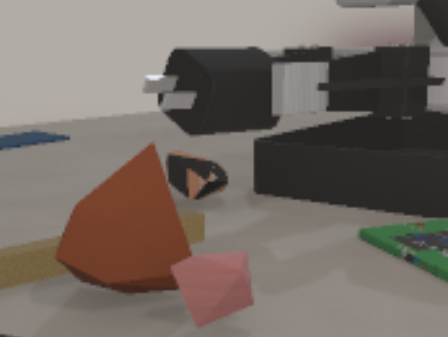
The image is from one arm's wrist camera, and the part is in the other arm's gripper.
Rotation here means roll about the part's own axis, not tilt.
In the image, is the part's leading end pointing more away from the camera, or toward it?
Toward
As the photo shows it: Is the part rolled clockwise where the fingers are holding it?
Yes
